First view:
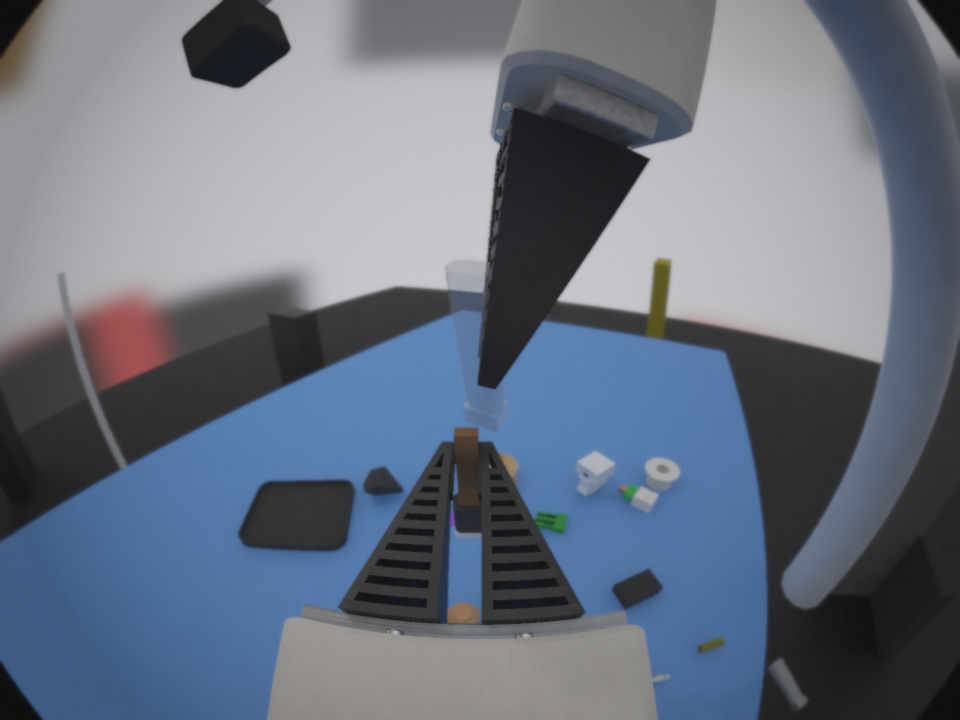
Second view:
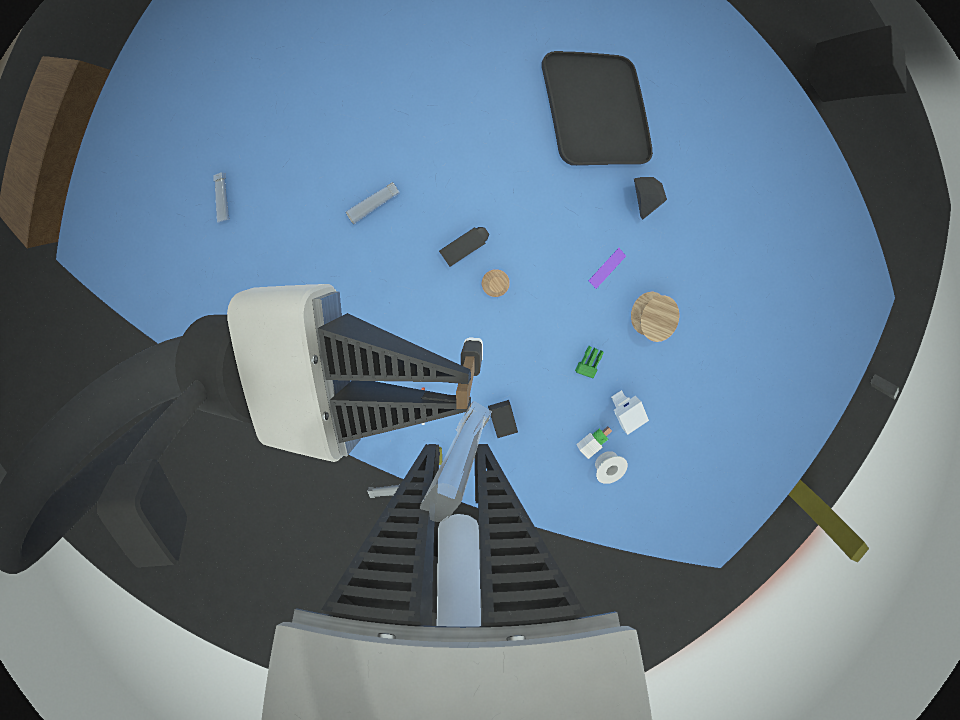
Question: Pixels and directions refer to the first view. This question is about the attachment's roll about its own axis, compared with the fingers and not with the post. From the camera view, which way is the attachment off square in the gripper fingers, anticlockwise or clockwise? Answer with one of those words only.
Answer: clockwise

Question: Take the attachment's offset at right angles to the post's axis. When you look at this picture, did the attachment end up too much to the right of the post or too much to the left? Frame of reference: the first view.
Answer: right

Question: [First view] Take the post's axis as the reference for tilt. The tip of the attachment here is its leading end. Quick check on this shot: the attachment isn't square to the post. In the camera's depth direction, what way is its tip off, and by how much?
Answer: Away from the camera, 6°

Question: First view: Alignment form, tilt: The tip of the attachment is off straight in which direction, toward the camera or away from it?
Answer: The tip is off straight by 6° away from the camera.

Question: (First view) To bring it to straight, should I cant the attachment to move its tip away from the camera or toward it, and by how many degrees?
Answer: Tip toward the camera, 6°

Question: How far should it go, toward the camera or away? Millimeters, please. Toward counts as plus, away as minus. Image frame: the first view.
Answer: +6 mm

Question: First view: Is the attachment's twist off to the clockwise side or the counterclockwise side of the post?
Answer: clockwise

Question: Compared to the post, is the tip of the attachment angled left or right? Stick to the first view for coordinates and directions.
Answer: Right.
